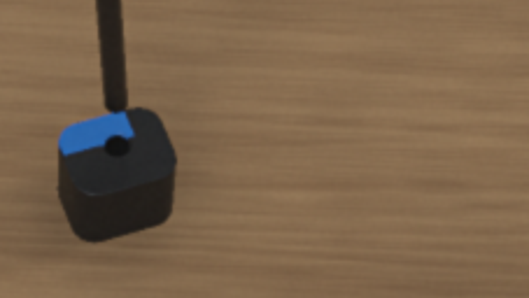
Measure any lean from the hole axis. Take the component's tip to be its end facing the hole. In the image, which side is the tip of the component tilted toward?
Right
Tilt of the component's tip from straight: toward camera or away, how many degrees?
Away, 4°
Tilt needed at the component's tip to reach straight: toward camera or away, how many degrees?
Toward, 4°
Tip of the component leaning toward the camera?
No
